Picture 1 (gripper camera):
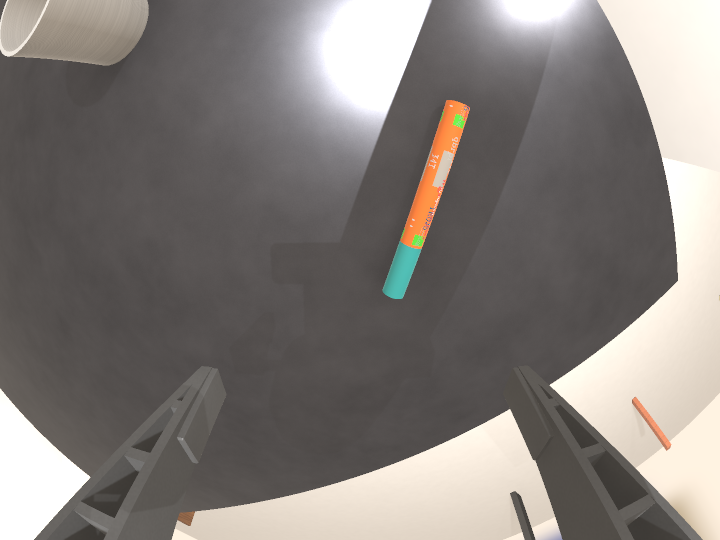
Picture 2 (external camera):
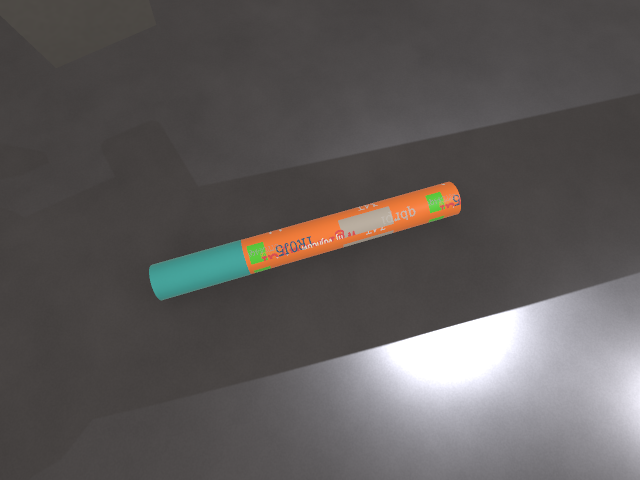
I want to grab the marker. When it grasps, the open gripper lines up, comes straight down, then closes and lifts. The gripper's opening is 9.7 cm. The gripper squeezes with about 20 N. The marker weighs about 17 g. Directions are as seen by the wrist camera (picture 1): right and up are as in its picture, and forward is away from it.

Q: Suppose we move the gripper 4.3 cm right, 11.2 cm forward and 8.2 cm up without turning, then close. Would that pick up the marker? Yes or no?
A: Yes

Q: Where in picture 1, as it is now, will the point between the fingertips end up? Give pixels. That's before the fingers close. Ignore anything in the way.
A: (427, 205)

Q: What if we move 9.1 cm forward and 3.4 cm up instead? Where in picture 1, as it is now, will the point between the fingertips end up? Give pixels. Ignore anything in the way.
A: (363, 277)

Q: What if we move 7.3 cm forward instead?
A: (363, 339)

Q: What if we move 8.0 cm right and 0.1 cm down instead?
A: (575, 371)

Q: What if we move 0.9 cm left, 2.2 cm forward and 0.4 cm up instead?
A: (341, 358)
